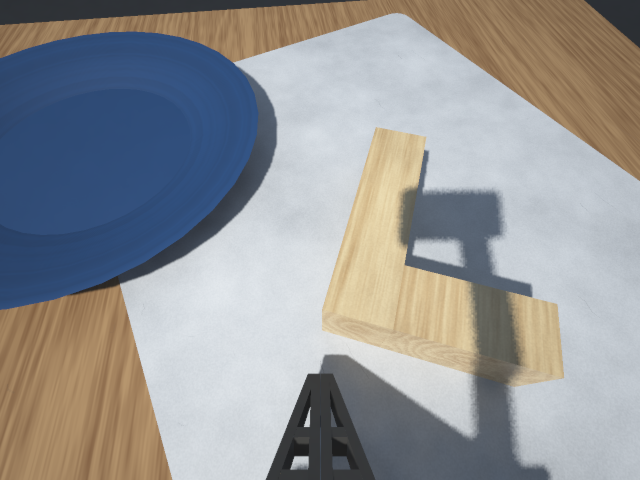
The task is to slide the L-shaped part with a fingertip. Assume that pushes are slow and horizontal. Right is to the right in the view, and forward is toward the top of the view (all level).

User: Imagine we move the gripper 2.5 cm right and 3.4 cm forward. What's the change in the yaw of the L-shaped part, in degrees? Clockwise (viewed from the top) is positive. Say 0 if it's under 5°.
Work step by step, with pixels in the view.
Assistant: The push goes from [320, 380] to [377, 297].
In the view, it goes mostly up.
The center of mass is at [403, 259].
The push's line passes through the center of mass.
Pushing up, through the center of mass, slides it with almost no turn.
Answer: 0

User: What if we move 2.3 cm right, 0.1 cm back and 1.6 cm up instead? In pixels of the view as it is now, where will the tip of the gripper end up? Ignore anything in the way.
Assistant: [386, 377]
